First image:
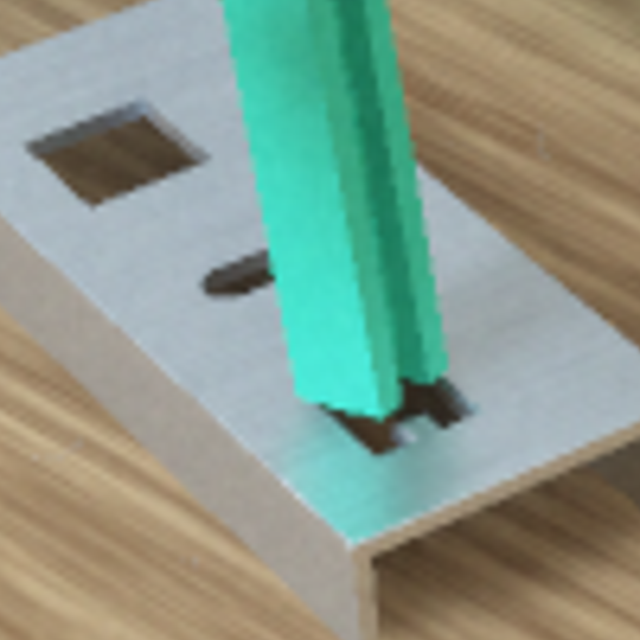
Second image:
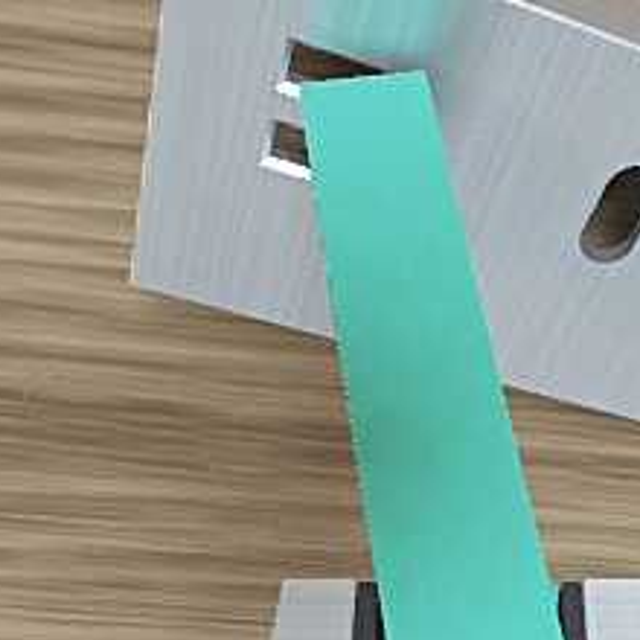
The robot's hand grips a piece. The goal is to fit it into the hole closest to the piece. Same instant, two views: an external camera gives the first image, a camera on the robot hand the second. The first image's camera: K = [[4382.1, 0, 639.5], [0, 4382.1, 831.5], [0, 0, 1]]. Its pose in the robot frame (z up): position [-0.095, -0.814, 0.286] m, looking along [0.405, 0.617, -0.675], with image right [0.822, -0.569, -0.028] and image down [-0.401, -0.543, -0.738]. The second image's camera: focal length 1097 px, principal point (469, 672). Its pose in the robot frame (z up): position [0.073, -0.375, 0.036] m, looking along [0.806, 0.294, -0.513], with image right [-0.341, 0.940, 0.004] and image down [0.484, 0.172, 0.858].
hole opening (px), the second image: (342, 126)
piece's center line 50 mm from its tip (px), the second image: (423, 421)
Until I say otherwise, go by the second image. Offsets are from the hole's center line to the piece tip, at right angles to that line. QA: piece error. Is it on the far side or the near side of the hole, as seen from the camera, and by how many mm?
Near side, 1.2 mm
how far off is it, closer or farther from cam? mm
closer, 1.2 mm
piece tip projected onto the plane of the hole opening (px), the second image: (366, 121)
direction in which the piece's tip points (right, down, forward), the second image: [-0.17, -0.88, 0.45]
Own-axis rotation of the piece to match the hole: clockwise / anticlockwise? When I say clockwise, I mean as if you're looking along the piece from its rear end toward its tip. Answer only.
clockwise
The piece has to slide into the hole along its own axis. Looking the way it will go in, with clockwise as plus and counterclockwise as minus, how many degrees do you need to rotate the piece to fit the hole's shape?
+20°
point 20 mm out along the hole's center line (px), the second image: (333, 222)
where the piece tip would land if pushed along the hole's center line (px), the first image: (375, 399)
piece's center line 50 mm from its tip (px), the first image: (318, 76)
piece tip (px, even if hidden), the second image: (365, 129)
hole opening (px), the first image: (395, 403)
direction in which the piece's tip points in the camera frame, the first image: [0.12, 0.83, 0.55]
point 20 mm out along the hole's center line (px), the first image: (386, 292)
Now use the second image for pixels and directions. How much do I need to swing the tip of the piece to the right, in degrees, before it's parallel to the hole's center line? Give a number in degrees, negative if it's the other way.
10
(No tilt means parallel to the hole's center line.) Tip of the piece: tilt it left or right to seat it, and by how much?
Right by 10°
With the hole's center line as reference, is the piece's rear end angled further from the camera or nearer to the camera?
further
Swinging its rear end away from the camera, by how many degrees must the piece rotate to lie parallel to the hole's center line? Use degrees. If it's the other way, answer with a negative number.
-2
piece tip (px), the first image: (374, 389)
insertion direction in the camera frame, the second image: [0.00, -0.86, 0.51]
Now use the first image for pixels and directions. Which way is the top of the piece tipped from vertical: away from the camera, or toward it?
away
